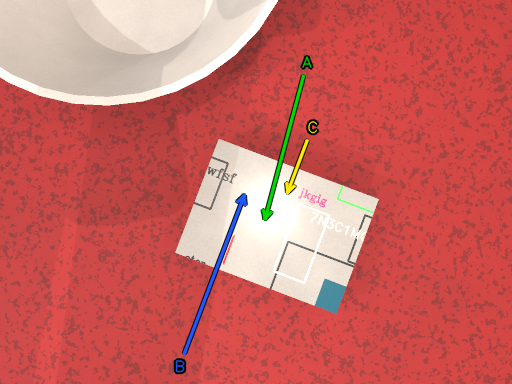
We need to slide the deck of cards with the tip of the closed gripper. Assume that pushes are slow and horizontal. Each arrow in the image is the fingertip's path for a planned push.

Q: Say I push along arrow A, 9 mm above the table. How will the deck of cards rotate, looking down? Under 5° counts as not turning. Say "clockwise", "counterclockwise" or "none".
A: counterclockwise
